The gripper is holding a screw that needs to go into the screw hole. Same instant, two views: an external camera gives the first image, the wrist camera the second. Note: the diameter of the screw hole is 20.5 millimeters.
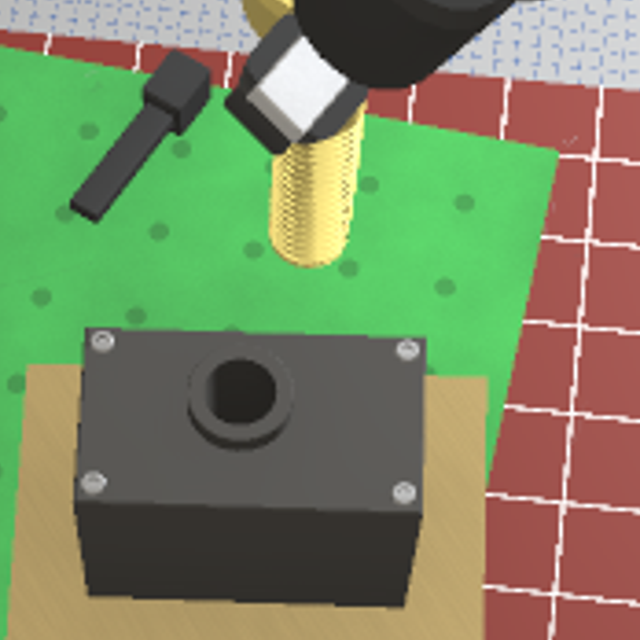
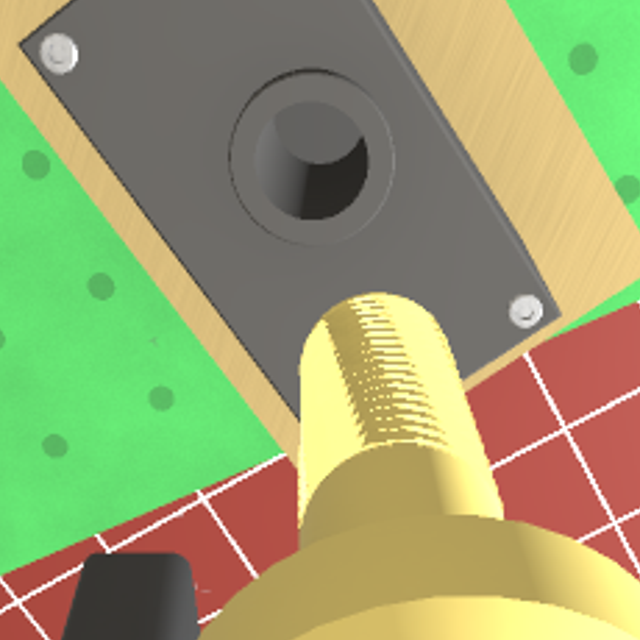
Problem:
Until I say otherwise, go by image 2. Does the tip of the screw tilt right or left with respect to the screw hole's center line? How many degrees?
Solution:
left, 2 degrees
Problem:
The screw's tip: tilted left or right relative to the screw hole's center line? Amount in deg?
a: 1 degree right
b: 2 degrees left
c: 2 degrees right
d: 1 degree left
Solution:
b
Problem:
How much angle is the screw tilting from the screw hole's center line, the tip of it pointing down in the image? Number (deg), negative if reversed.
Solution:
0
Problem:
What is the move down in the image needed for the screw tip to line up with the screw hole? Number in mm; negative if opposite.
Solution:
-12.6
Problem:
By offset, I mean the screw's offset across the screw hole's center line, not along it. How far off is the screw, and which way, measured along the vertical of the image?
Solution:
12.6 mm toward the bottom
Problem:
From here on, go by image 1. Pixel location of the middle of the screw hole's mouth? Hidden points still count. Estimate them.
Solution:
[240, 391]
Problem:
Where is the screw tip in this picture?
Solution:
[308, 234]
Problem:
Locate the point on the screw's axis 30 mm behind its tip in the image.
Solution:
[315, 164]
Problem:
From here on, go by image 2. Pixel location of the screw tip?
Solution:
[375, 365]
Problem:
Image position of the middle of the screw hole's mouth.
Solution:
[311, 162]
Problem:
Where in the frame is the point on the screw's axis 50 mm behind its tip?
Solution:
[399, 519]
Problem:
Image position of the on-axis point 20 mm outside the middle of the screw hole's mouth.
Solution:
[308, 181]
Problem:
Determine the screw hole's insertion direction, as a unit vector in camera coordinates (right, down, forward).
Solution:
[0.00, -0.47, 0.88]
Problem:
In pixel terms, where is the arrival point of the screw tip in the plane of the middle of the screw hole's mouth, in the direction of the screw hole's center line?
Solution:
[368, 234]
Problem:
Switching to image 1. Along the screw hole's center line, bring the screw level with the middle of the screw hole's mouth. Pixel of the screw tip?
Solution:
[298, 389]
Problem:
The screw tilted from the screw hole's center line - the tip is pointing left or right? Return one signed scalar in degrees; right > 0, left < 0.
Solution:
-1
